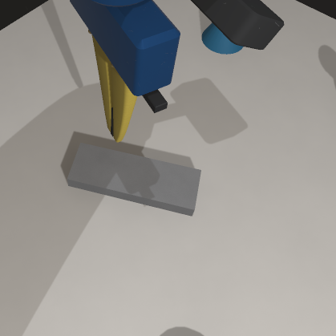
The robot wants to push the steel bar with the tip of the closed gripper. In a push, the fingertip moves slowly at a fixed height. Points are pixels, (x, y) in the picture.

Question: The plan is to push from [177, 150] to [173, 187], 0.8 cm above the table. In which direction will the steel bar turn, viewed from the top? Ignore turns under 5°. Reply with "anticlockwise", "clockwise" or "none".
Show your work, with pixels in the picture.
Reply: In the picture, it goes mostly down.
The center of mass is at [134, 178].
The push's line passes right of the center of mass.
Pushing down, right of the center of mass, turns it clockwise.
Answer: clockwise
